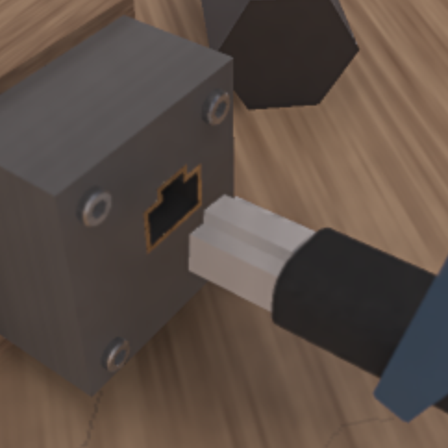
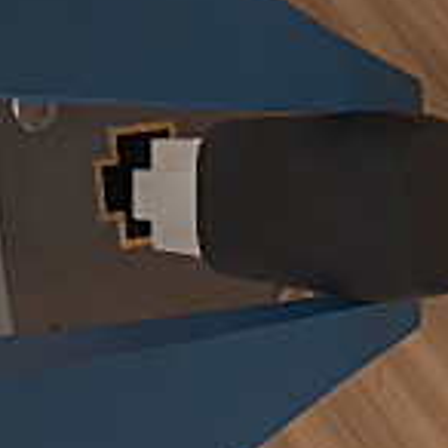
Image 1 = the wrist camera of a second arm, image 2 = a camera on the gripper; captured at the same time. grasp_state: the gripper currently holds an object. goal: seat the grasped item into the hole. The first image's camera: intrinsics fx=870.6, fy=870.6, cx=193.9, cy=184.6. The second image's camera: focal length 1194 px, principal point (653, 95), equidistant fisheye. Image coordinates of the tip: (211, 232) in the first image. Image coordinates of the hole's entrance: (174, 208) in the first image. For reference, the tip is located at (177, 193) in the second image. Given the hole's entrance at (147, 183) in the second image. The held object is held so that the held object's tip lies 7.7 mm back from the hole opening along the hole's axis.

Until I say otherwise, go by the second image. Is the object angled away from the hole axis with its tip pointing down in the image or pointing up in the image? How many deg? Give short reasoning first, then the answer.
Tip at (177, 193)
30 mm back along its center line: (326, 202)
If it were straight, that would be at (331, 209)
The difference has a component of 6.4 px up in the image
At about 11.33 px/mm, that's 6.4 / 11.33 = 0.6 mm
Its rear end leans asin(0.6 / 30) = 1° that way, so its tip points down in the image
Answer: down, 1 degree
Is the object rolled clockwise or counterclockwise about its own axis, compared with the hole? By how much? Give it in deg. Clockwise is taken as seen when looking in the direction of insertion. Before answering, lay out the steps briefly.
Across its tip, its midline runs from (177, 140) to (178, 247)
Matched to the hole, that would run from (172, 140) to (184, 246)
So it's rolled about 7° clockwise
Answer: clockwise, 7 degrees
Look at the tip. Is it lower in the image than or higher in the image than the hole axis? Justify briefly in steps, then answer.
Tip at (177, 193), hole at (147, 183)
Gap along the axis ≈ 7.7 mm
Pushed straight in, it lands at (147, 190)
Its miss has a component of 6.6 px down in the image
Scale that way ≈ 8.82 px/mm
Offset = 6.6 / 8.82 = 0.7 mm
Answer: lower
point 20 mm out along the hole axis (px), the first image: (284, 265)
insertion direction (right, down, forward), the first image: [-0.79, -0.39, 0.47]
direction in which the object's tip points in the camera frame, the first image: [-0.80, -0.36, 0.47]
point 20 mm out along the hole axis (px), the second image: (232, 192)
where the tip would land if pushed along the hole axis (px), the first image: (170, 211)
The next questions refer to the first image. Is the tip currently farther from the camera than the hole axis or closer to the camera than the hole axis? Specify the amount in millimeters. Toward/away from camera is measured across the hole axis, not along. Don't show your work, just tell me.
closer, 0.5 mm
